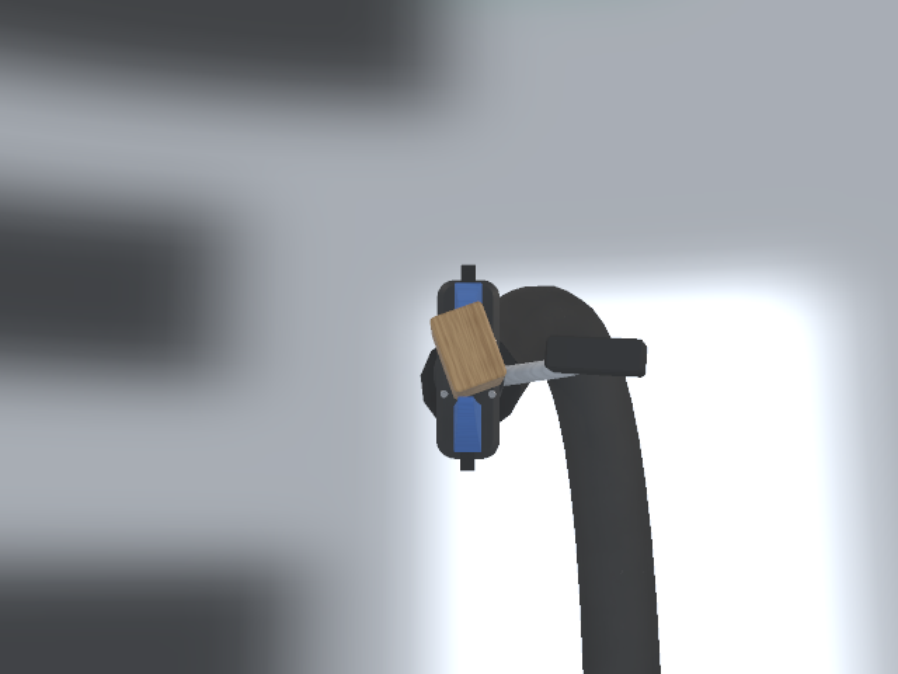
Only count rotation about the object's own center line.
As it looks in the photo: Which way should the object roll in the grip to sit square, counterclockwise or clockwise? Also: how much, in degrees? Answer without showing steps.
clockwise, 20°
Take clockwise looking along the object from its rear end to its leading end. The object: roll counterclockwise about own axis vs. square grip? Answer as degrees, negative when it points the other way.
-20
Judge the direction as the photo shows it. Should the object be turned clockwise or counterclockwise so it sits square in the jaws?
clockwise
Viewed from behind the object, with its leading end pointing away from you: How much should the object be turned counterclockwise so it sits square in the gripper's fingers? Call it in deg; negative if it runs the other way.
20
